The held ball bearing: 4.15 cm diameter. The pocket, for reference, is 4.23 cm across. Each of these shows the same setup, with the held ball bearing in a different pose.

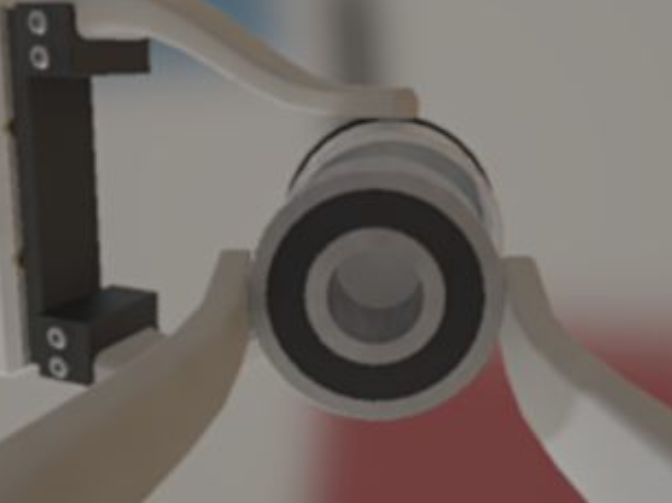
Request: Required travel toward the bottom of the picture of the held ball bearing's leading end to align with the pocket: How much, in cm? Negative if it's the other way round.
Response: -0.11
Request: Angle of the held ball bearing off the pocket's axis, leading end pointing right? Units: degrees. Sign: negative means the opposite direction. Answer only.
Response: 2
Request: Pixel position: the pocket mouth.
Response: (390, 244)
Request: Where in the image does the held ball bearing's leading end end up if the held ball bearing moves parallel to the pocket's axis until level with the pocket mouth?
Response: (379, 249)

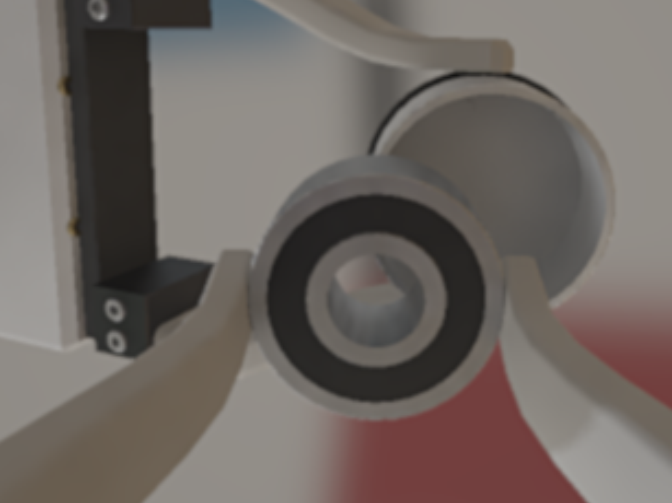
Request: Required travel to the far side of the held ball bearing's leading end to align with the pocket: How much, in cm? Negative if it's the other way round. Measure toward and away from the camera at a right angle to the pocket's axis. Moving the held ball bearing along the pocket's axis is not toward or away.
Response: -0.78
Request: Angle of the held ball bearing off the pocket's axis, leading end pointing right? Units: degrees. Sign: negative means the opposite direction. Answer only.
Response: -2
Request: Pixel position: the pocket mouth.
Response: (489, 209)
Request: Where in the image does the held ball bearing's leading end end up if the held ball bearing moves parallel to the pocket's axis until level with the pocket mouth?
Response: (377, 263)

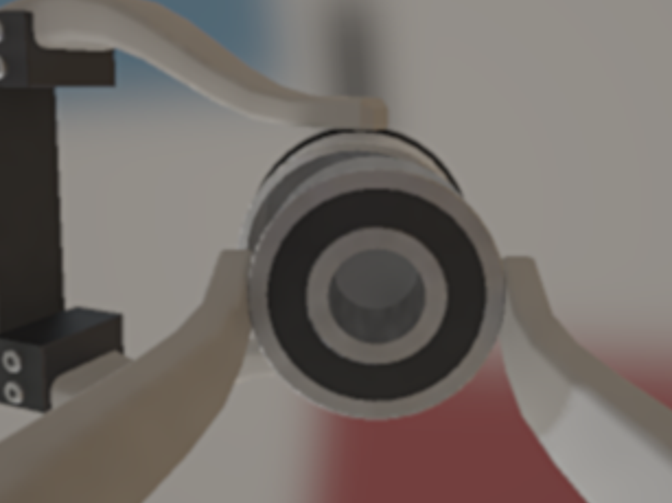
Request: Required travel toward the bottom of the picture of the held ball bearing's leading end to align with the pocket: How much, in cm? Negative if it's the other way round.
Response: -0.03
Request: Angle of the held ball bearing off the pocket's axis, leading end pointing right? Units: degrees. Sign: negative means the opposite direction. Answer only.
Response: -1
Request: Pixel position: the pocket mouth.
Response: (356, 260)
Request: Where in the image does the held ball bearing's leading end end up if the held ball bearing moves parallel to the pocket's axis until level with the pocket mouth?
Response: (375, 262)

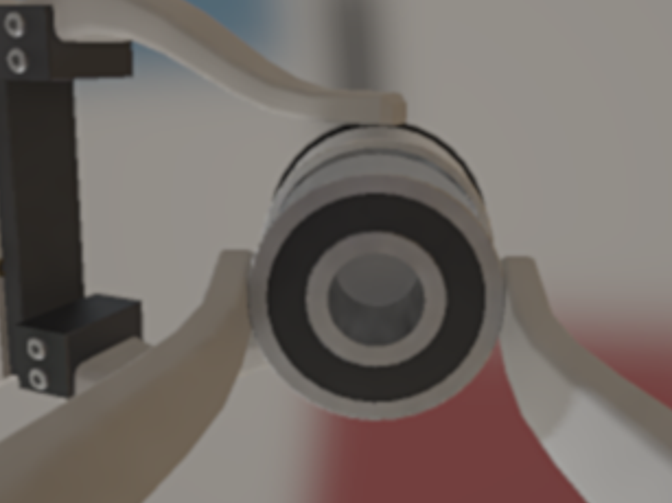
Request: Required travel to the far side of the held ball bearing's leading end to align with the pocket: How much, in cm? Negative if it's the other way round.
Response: 0.00
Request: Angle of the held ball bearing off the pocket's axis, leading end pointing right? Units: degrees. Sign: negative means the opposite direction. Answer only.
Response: 0
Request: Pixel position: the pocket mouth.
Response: (377, 254)
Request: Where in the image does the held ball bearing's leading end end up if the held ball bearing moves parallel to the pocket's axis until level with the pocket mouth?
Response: (377, 254)
